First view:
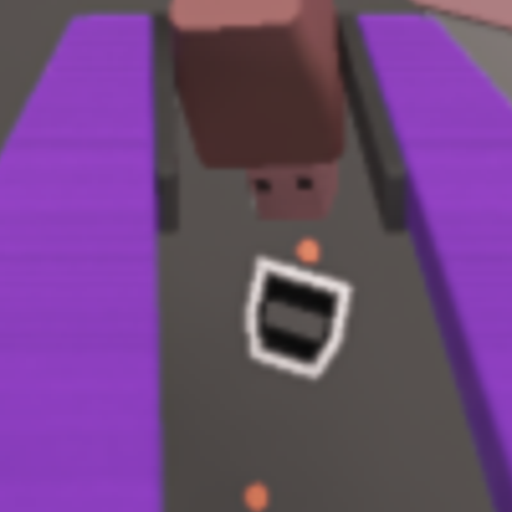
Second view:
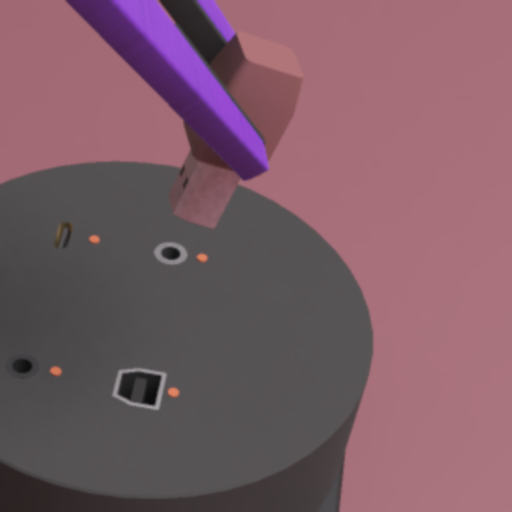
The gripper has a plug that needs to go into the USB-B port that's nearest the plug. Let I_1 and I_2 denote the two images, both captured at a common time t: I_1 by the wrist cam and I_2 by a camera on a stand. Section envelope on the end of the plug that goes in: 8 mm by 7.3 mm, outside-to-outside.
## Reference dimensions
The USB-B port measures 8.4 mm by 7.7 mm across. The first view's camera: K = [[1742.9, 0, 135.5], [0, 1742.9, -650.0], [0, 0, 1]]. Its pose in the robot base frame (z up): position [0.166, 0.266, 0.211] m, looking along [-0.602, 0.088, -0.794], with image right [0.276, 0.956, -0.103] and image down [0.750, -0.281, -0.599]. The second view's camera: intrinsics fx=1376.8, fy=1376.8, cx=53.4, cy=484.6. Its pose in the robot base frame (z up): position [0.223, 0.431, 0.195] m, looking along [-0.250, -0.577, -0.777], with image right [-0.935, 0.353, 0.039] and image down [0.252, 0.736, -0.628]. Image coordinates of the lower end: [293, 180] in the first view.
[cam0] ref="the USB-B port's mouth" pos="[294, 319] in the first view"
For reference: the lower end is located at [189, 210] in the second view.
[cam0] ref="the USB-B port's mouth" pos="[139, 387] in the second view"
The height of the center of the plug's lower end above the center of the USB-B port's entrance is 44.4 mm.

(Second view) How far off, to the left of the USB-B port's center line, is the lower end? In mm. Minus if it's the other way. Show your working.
Lower end at [189, 210], USB-B port at [139, 387]
Gap along the axis ≈ 44.4 mm
Pushed straight in, it lands at [162, 392]
Its miss has a component of 24.3 px to the right
Scale that way ≈ 5.22 px/mm
Offset = 24.3 / 5.22 = 4.7 mm
So: -4.7
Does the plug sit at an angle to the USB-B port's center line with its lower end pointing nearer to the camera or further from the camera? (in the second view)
Nearer
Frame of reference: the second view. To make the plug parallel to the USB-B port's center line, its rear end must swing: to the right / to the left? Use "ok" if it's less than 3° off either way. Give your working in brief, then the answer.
Lower end at [189, 210]
20 mm back along its center line: [242, 107]
If it were straight, that would be at [204, 110]
The difference has a component of 37.5 px to the right
At about 6.42 px/mm, that's 37.5 / 6.42 = 5.8 mm
Its rear end leans asin(5.8 / 20) = 17° that way, so its lower end points to the left
So: Left
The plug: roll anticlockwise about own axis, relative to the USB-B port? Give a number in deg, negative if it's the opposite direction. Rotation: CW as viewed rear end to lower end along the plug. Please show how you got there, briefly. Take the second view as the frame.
Across its lower end, its midline runs from [169, 205] to [209, 216]
Matched to the USB-B port, that would run from [169, 202] to [209, 219]
So it's rolled about 16° anticlockwise
So: 16
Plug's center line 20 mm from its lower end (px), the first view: [256, 42]
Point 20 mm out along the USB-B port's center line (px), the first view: [288, 286]
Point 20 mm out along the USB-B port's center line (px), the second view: [148, 311]
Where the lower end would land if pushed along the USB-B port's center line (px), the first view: [306, 272]
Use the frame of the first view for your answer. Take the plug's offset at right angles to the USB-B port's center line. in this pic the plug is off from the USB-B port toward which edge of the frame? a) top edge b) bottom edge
a
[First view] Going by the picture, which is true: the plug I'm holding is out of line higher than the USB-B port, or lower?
higher
